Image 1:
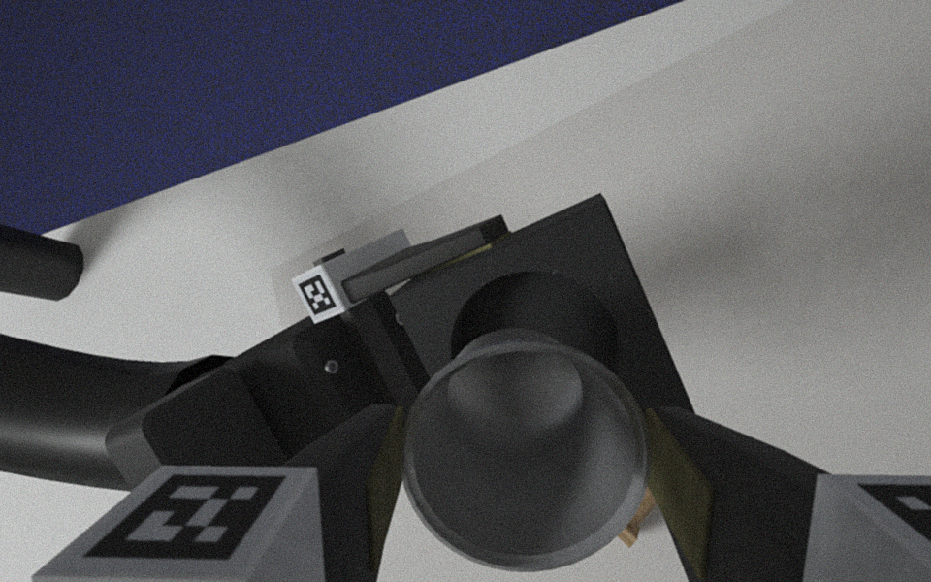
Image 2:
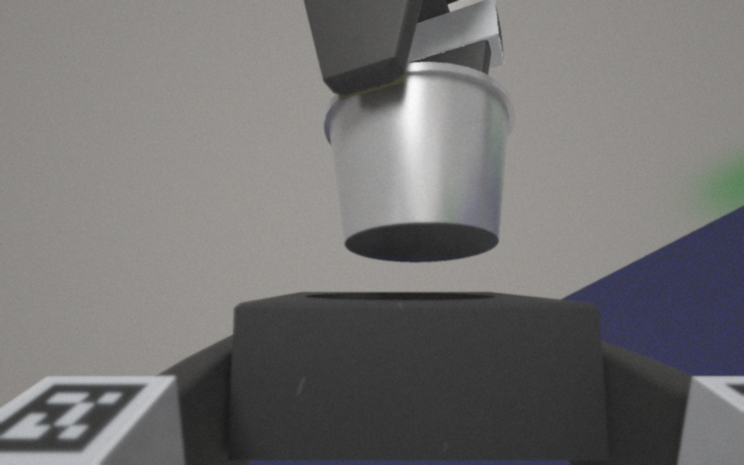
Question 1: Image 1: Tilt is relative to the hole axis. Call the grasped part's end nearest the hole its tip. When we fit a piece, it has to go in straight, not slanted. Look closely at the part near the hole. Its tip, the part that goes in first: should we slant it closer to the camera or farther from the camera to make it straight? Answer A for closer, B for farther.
A

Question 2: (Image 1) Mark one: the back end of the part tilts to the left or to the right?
right

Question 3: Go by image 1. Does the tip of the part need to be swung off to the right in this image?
Yes.

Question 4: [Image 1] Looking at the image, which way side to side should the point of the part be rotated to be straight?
Right

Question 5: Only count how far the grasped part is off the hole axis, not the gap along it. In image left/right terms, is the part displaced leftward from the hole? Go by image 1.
Yes

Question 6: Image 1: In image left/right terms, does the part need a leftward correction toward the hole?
No

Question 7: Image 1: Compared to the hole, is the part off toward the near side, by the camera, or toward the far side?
Toward the far side, 8.1 mm.

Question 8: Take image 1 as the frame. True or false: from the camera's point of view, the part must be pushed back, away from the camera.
False

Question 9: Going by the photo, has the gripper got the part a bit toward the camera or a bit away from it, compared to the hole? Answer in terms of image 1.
A bit away from the camera, 8.1 mm.
